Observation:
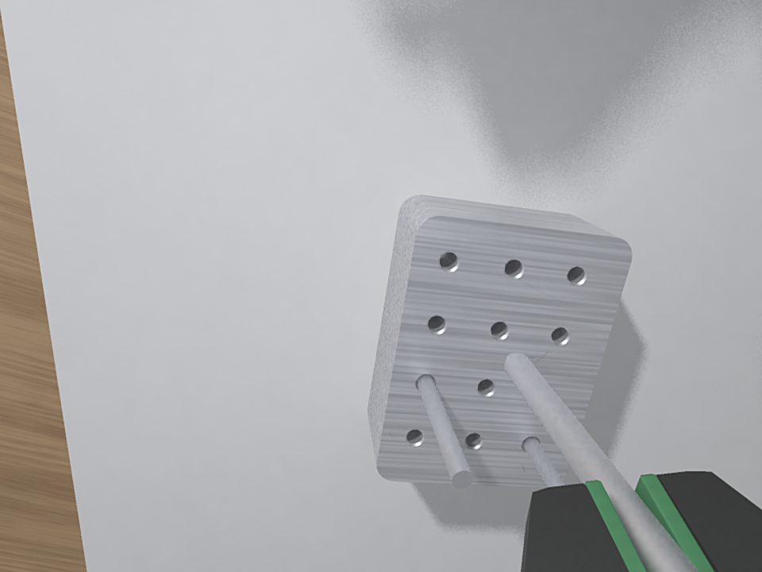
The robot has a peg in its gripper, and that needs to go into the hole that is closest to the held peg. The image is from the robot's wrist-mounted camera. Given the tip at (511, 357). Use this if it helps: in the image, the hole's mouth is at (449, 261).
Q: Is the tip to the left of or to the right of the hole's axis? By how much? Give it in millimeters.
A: 1 mm right
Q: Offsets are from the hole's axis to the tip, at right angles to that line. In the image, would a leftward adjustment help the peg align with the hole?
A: Yes
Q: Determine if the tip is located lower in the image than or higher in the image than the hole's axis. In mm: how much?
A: 5 mm lower
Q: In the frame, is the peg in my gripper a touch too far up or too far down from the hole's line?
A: down
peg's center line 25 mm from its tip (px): (558, 421)
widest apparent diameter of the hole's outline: 19 px
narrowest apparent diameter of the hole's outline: 17 px
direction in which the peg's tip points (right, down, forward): [-0.12, -0.33, 0.94]
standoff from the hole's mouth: 57 mm
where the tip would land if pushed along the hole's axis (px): (451, 276)
